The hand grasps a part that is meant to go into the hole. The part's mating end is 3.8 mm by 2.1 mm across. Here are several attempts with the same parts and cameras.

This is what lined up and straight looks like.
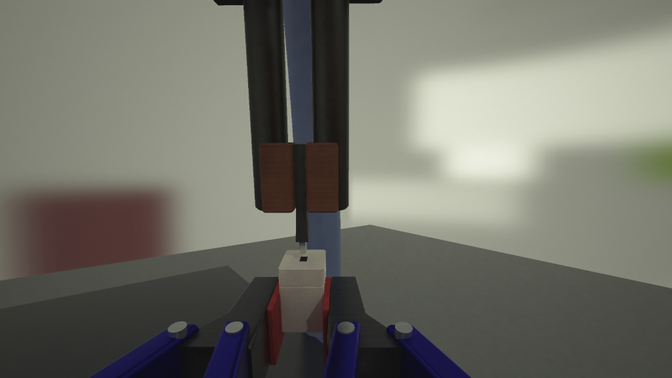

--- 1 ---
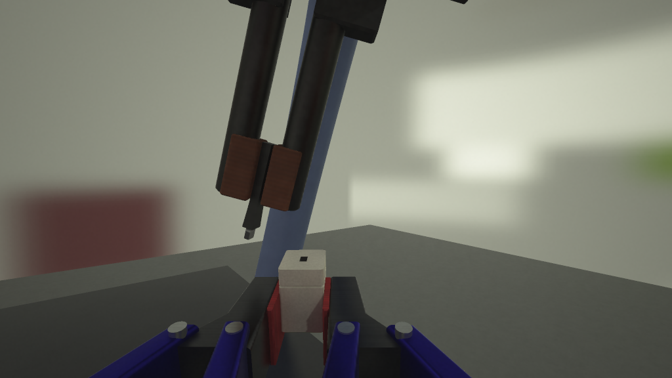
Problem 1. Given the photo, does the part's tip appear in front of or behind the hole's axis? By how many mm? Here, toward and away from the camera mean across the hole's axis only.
Behind, 16.0 mm
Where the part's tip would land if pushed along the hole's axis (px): [249, 247]
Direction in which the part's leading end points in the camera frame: [-0.26, 0.95, 0.17]
